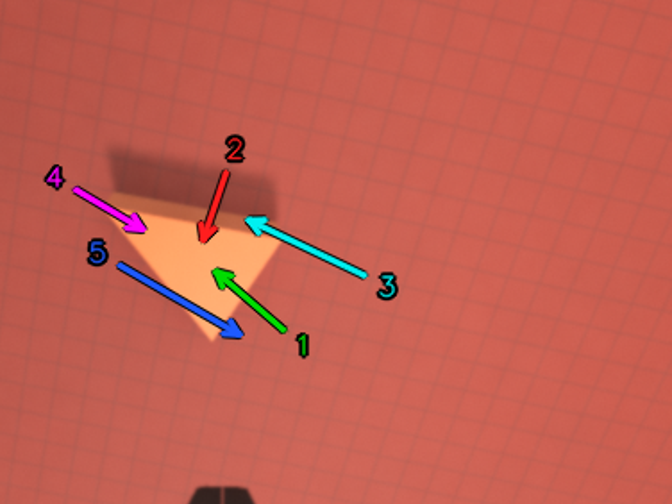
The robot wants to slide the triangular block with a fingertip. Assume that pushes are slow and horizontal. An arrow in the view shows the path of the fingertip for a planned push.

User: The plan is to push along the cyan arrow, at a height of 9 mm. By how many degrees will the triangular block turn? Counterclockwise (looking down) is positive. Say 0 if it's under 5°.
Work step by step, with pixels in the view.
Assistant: The push goes from (364, 275) to (249, 220).
In the view, it goes mostly left.
The center of mass is at (200, 253).
The push's line passes above the center of mass.
Pushing left, above the center of mass, turns it counterclockwise.
Answer: 28
